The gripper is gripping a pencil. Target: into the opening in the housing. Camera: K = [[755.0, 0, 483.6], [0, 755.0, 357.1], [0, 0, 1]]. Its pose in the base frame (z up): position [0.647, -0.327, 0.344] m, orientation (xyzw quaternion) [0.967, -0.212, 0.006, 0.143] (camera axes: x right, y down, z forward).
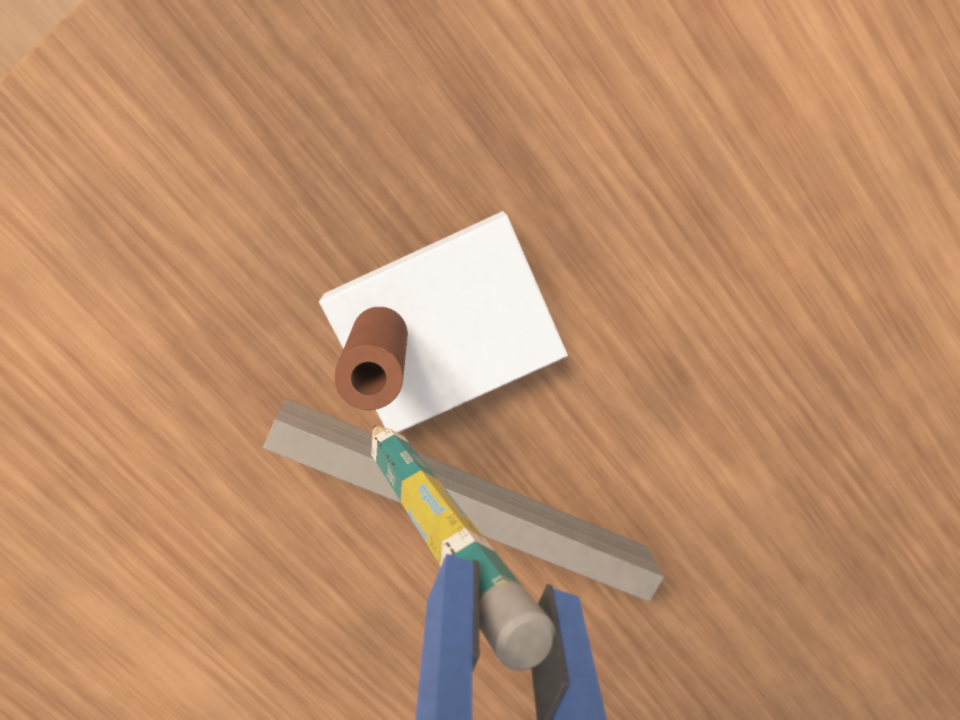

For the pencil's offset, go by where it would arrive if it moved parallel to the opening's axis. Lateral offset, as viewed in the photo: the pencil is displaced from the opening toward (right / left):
Right
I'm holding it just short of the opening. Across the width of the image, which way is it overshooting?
To the right.
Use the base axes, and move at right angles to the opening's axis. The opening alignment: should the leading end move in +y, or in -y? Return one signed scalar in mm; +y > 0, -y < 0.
4.8
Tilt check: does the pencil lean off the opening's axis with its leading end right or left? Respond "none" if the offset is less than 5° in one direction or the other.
left
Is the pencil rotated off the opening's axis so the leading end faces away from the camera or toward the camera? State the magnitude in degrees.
away, 7°
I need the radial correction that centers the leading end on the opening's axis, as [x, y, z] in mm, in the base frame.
[-2.9, 4.8, 0.0]
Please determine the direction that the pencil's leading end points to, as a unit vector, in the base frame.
[-0.27, 0.07, -0.96]
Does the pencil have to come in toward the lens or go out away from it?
in
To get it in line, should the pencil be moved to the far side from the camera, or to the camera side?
To the camera side, 2.0 mm.
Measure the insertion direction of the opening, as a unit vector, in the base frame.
[0.00, 0.00, -1.00]
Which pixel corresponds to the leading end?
(374, 427)
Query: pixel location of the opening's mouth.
(368, 378)
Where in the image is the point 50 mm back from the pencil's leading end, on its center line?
(416, 486)
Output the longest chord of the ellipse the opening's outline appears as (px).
36 px
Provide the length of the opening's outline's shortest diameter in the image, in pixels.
33 px
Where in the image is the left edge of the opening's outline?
(351, 374)
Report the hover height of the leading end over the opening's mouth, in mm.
39.9 mm
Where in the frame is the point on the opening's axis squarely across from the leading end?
(358, 417)
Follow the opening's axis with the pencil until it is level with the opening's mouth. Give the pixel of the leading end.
(382, 386)
